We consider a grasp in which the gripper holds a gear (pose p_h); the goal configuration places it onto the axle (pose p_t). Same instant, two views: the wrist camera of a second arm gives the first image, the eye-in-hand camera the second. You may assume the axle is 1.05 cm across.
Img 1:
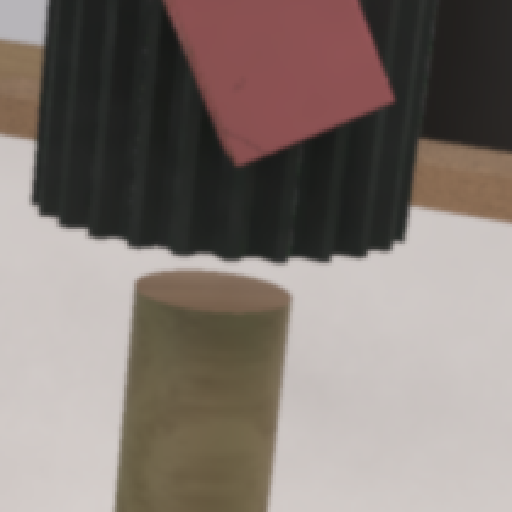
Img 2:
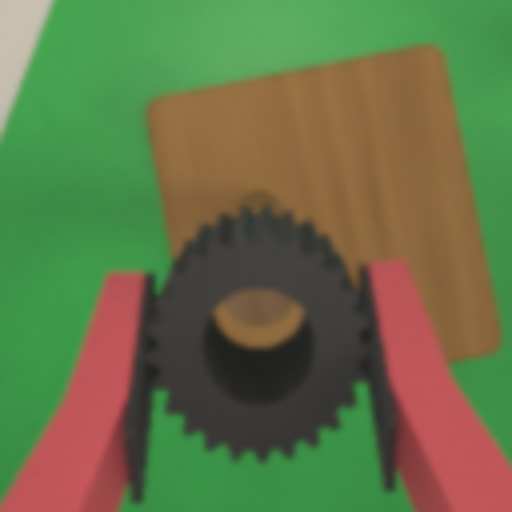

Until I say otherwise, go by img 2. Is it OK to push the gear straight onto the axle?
Yes. It's lined up and straight, so slide it straight on.
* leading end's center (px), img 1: (215, 214)
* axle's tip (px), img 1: (212, 290)
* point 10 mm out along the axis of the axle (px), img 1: (227, 145)
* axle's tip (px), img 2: (258, 287)
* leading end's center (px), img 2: (259, 299)
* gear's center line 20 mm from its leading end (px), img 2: (258, 340)
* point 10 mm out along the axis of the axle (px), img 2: (258, 305)
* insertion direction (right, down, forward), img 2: [0.00, 0.07, 1.00]
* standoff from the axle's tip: 5.3 mm
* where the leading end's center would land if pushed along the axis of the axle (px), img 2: (259, 290)
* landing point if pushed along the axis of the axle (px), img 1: (208, 290)
